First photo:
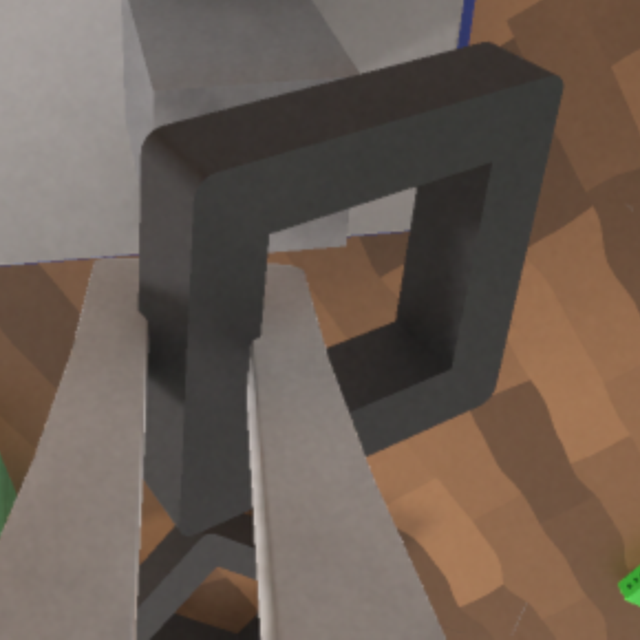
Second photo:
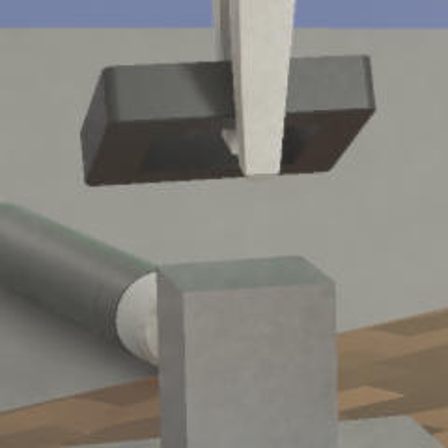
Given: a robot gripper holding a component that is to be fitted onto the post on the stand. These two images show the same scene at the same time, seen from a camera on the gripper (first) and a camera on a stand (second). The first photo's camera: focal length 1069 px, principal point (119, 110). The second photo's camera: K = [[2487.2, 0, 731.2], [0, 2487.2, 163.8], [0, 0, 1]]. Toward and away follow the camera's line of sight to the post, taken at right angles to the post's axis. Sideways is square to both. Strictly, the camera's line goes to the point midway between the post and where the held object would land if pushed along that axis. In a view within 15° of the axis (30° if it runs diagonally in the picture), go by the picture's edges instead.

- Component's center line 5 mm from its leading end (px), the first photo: (345, 287)
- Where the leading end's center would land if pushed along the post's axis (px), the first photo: (269, 157)
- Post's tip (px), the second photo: (244, 273)
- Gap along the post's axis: 19.3 mm

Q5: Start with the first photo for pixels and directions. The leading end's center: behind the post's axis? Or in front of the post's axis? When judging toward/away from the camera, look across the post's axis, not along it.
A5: In front

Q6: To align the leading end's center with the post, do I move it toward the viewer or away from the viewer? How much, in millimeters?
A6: 1.2 mm away

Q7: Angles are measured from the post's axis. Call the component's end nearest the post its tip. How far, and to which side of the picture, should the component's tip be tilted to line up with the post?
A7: 21° to the right

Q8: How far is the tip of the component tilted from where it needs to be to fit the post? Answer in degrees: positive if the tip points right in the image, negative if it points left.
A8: -21°
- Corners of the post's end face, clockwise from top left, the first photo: (153, 91), (361, 75), (345, 246), (155, 262)
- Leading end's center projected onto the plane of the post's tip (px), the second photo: (229, 272)
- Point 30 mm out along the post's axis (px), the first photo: (324, 350)
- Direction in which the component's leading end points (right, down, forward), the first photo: [-0.47, -0.42, 0.78]

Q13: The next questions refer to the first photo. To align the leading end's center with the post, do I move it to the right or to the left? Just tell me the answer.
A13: Left
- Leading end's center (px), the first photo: (313, 260)
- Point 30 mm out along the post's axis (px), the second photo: (239, 81)
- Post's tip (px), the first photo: (254, 172)

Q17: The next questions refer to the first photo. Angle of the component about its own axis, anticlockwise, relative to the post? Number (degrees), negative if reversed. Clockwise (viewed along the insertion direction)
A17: -2

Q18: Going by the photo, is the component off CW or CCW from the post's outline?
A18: It's off 2° CW.
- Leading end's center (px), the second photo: (226, 149)
